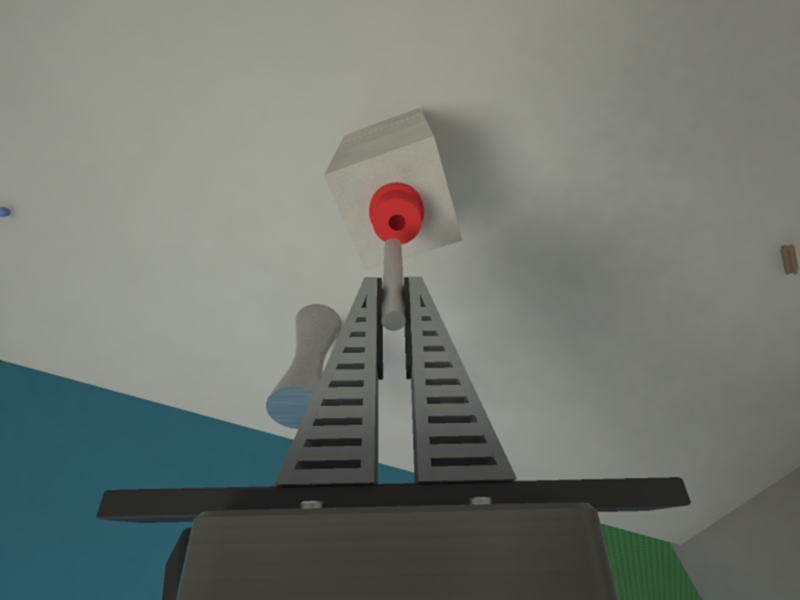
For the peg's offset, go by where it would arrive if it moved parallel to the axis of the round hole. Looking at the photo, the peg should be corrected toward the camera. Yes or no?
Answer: Yes
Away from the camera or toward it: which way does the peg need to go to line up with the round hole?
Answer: toward
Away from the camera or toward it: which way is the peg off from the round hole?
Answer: away
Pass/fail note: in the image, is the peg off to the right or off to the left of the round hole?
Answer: Off to the left
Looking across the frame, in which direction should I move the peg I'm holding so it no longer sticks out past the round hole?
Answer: To the right.
